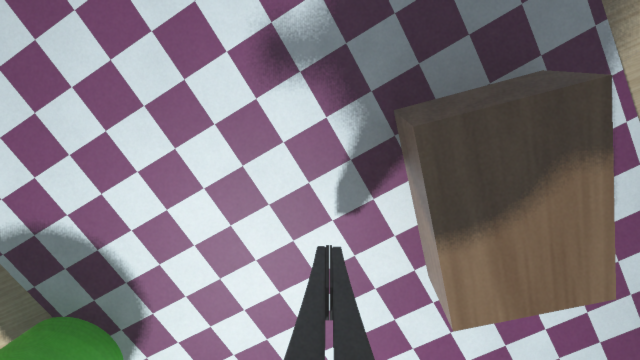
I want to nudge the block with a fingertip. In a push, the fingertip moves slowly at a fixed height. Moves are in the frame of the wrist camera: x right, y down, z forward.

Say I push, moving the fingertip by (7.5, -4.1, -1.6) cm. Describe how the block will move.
It slides, and turns clockwise by about 35° (seen from above).

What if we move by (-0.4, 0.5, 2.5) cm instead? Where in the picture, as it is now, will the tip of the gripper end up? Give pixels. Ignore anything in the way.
(320, 257)

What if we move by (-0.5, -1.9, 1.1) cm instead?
(317, 212)
